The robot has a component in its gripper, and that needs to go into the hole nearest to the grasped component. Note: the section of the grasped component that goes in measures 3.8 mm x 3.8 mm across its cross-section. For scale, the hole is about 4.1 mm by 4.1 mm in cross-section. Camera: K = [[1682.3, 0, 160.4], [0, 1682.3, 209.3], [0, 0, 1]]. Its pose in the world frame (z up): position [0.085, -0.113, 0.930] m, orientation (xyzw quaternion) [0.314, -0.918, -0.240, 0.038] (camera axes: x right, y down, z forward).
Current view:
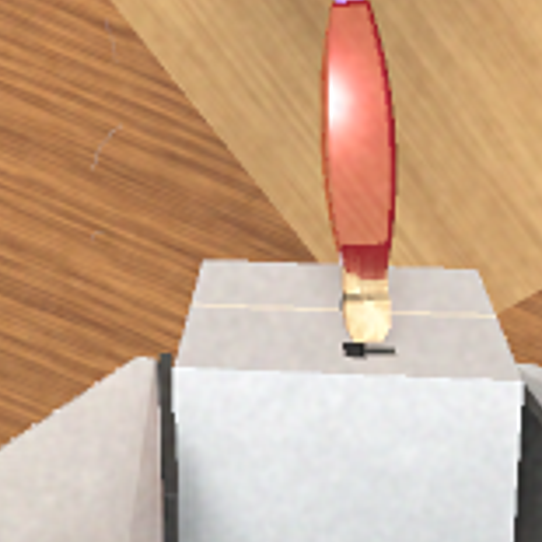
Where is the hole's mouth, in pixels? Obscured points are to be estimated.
(369, 350)
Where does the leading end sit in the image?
(368, 340)
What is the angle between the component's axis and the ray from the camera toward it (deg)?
86°
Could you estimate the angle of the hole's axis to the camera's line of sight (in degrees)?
74°
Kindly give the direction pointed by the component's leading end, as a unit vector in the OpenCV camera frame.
[0.05, 1.00, -0.02]
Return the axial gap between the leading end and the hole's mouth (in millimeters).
0.9 mm
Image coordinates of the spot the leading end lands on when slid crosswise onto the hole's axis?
(370, 340)
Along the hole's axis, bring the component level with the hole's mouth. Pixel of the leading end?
(368, 350)
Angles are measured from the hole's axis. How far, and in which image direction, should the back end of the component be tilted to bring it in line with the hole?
6° to the right
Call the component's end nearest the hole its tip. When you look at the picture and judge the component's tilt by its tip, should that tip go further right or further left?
The tip should go further left.
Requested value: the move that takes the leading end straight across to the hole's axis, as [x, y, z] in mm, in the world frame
[-0.1, -0.1, 0.0]
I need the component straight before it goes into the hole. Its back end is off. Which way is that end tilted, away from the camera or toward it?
Away from the camera.
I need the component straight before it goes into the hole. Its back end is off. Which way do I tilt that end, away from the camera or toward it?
Toward the camera.
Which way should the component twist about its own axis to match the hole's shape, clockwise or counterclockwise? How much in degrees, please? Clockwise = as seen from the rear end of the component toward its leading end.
Hard to tell from this view: somewhere between 29° clockwise and 8° counterclockwise. I'd look again from closer, or from another side.
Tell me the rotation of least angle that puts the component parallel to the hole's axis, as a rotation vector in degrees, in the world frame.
[-11, -6, -5]
